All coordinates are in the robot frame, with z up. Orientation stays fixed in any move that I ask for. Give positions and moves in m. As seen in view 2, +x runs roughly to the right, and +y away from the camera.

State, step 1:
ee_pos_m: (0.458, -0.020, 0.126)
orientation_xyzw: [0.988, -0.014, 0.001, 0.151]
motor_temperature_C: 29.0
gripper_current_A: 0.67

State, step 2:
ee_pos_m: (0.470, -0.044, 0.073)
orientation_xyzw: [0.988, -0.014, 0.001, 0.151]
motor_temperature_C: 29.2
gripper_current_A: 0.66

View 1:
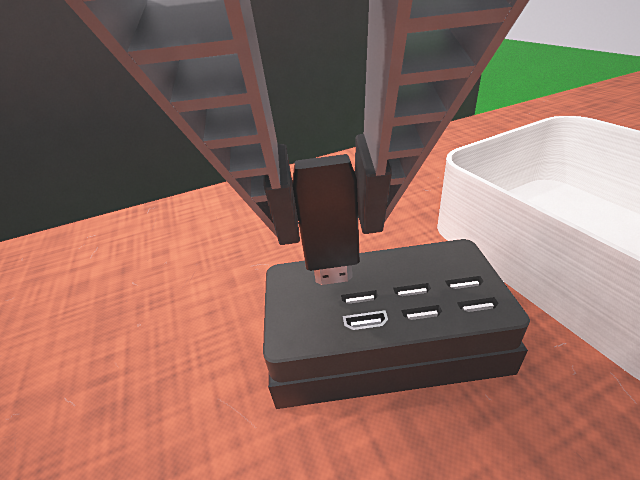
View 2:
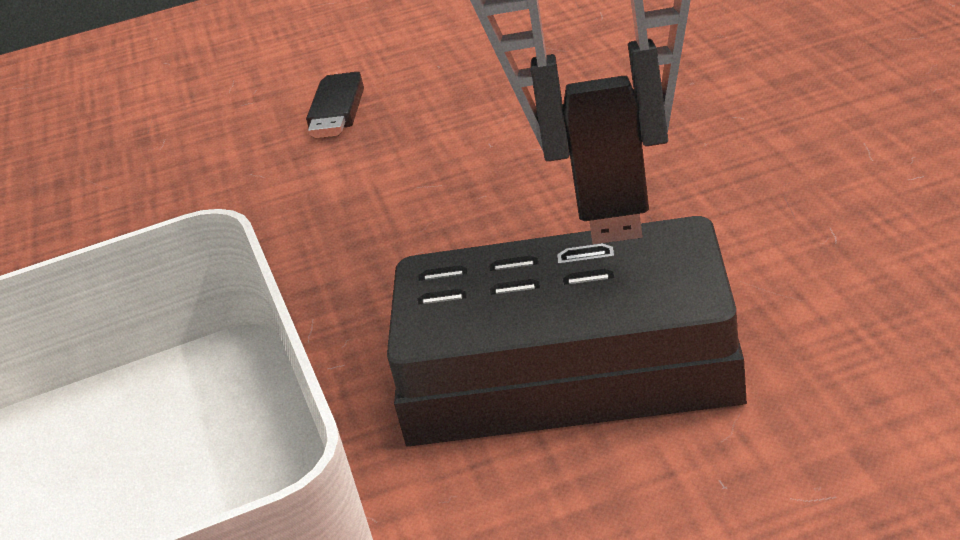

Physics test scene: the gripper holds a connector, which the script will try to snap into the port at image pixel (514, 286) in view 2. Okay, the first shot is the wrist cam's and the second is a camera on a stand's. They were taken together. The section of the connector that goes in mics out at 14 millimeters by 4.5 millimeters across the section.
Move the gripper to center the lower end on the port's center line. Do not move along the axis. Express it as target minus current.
(-0.031, 0.001, 0.000)

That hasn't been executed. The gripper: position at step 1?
(0.458, -0.020, 0.126)

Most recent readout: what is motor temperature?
29.2 C

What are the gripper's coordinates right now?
(0.470, -0.044, 0.073)
